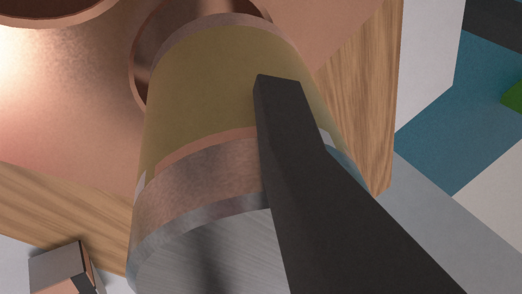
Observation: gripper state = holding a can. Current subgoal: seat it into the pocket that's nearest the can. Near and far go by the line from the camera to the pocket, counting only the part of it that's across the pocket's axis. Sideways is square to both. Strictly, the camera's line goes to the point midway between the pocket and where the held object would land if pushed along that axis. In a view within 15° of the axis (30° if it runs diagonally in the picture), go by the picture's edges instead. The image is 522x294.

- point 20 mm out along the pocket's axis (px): (233, 94)
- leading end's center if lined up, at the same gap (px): (226, 85)
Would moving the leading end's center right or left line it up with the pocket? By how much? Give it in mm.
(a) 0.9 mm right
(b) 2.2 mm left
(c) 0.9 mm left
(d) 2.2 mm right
c
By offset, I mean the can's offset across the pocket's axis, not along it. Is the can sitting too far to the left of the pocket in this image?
No
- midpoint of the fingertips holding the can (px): (244, 178)
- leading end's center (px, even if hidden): (229, 85)
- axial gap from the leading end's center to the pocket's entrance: 13.8 mm
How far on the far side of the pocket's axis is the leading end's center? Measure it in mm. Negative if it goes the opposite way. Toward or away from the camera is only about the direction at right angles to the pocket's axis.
1.1
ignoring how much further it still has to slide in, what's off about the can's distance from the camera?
it's too far
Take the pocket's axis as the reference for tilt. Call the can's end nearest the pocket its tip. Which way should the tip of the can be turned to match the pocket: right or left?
Left
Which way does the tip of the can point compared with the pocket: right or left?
Right
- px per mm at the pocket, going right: 2.5
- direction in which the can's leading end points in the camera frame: [-0.17, -0.71, 0.68]
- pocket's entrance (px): (211, 68)
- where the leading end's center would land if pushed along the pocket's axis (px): (214, 69)
